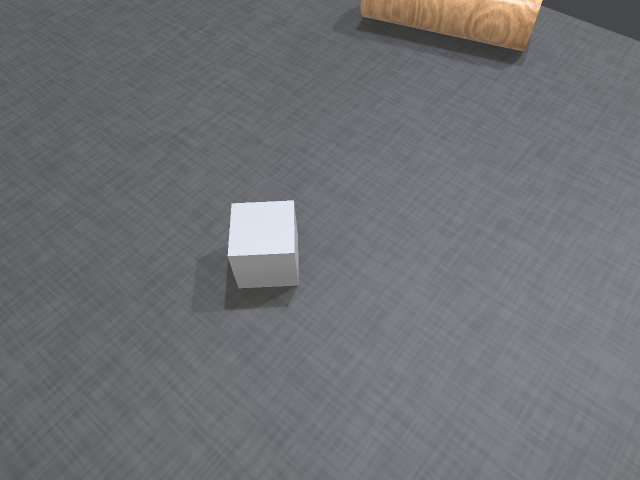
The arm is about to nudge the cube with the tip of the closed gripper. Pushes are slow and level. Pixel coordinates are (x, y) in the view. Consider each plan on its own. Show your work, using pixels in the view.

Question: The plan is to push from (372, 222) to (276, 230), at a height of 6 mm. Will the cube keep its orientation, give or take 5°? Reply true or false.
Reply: Center of mass: (265, 245)
Looking along the push, its line passes 9 mm right of the center of mass.
Pushing on the right turns it counterclockwise.
Answer: false

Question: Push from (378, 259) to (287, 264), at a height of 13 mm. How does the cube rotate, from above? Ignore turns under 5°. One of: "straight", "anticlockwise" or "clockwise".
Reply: Center of mass: (265, 245)
Looking along the push, its line passes 10 mm left of the center of mass.
Pushing on the left turns it clockwise.
Answer: clockwise
